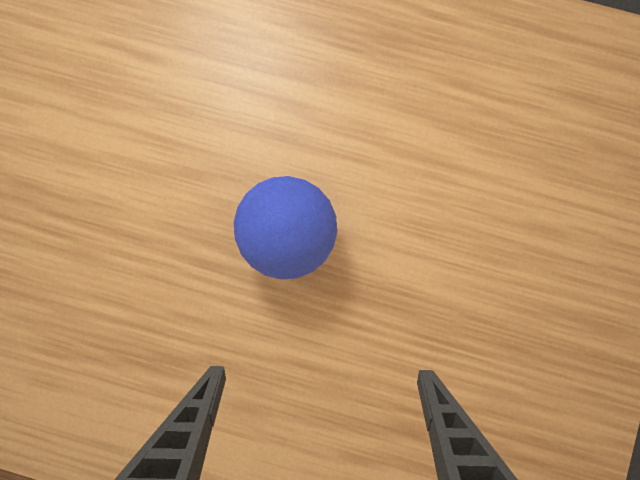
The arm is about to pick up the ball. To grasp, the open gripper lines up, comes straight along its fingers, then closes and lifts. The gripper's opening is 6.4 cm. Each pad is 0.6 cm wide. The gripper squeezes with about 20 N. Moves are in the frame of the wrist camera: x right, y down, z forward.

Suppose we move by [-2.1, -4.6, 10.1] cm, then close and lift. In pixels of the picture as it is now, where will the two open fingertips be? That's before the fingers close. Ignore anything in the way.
[230, 236] and [340, 237]

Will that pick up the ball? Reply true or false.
true

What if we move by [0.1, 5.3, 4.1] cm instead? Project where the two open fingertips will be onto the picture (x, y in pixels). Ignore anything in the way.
[248, 463] and [396, 467]

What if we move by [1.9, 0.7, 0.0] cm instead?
[282, 393] and [475, 397]
